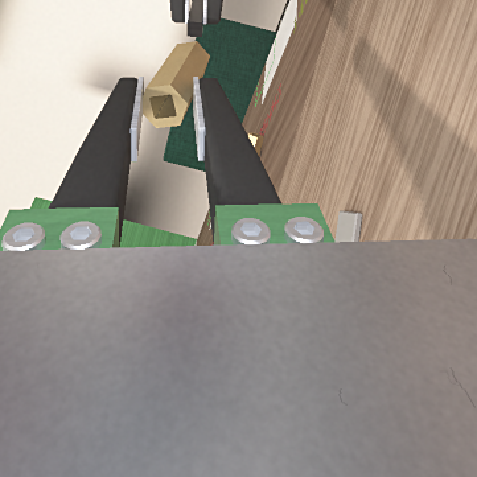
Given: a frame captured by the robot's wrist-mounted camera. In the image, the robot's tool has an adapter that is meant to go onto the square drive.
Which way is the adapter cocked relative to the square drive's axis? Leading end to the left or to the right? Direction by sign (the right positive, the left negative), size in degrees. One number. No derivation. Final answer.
8.3

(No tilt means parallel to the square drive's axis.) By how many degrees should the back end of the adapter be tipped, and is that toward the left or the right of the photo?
8.3°, toward the right.

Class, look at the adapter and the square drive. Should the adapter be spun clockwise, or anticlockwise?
clockwise

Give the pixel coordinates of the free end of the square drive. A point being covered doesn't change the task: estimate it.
[194, 29]

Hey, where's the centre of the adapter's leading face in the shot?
[190, 58]

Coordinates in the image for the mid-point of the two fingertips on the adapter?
[168, 89]

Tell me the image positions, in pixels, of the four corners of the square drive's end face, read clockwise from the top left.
[187, 21], [202, 22], [202, 37], [186, 36]

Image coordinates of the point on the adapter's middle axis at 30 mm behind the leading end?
[170, 93]

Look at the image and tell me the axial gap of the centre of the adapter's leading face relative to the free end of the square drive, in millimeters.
29.8 mm

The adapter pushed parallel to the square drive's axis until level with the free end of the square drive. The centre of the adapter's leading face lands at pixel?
[194, 33]

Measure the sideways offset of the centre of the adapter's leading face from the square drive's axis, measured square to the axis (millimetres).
1.7 mm
